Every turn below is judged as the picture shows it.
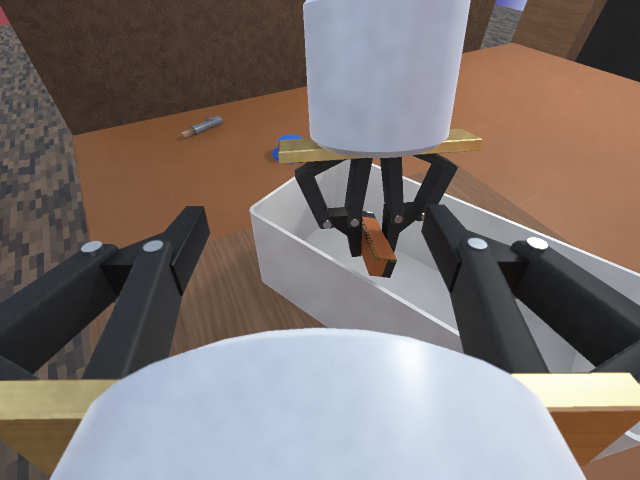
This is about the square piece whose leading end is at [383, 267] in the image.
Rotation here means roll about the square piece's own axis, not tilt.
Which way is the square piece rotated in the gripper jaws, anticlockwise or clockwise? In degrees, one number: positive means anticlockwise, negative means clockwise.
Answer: -14

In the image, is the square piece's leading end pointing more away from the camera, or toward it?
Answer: toward

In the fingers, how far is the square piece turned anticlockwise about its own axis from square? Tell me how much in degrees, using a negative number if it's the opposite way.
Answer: -14
